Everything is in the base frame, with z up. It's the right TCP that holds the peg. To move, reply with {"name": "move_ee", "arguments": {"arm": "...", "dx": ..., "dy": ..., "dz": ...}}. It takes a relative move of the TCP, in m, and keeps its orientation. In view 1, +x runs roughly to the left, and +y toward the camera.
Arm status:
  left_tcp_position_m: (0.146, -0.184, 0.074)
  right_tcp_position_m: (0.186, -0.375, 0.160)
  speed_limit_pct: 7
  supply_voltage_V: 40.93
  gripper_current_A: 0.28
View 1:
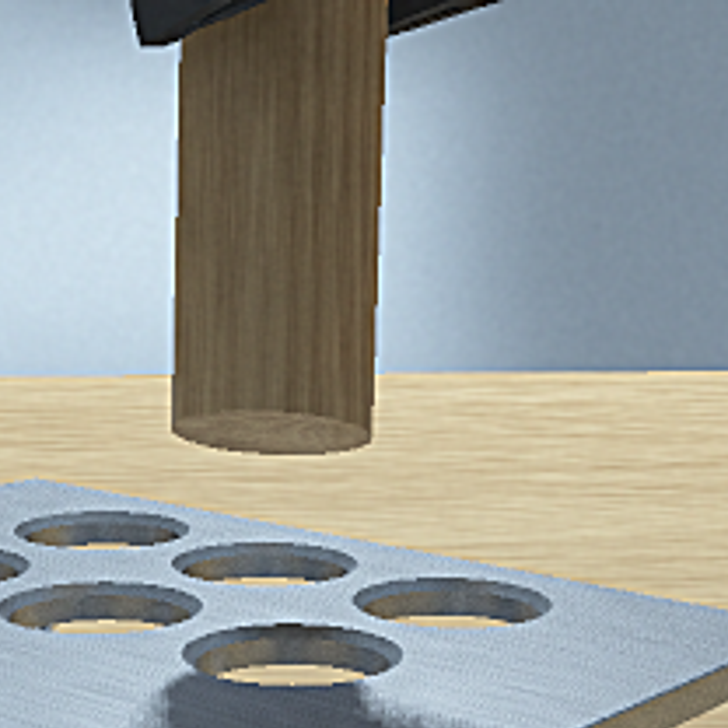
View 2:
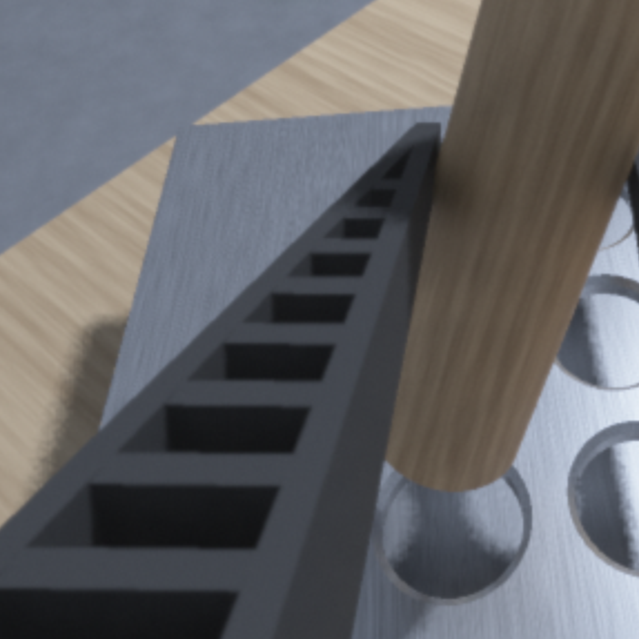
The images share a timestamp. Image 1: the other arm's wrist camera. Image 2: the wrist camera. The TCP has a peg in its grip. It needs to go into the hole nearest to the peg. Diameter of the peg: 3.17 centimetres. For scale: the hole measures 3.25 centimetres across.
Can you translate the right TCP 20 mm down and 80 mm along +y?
{"name": "move_ee", "arguments": {"arm": "right", "dx": 0.000, "dy": 0.080, "dz": -0.020}}
